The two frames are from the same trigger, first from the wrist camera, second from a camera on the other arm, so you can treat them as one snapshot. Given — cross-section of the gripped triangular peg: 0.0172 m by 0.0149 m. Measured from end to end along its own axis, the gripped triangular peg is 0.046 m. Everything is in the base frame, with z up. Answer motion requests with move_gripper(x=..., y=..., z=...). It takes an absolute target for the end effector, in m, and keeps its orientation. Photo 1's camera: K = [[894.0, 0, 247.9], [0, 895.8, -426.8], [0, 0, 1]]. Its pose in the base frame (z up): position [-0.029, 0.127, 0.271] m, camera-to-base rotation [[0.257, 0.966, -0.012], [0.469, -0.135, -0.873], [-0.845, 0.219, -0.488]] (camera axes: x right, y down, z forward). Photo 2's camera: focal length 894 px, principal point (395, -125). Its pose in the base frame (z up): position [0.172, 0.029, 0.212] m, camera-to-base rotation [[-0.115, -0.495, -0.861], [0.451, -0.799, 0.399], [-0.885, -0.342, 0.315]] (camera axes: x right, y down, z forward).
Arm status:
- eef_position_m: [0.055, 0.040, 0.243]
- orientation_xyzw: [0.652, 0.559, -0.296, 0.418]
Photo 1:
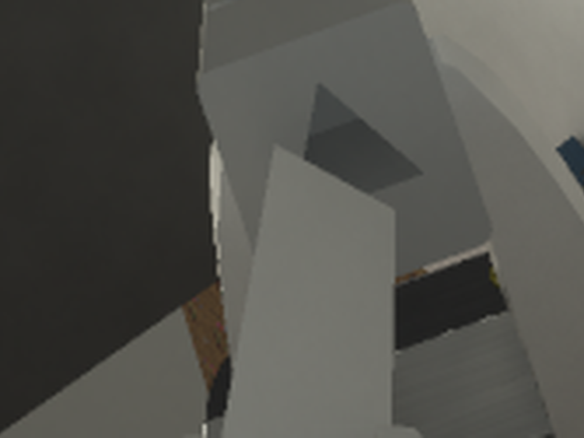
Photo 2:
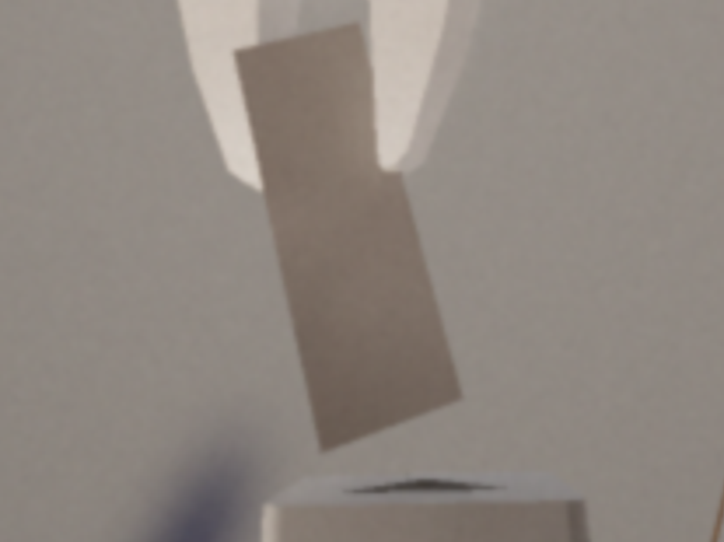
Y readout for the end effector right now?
0.040
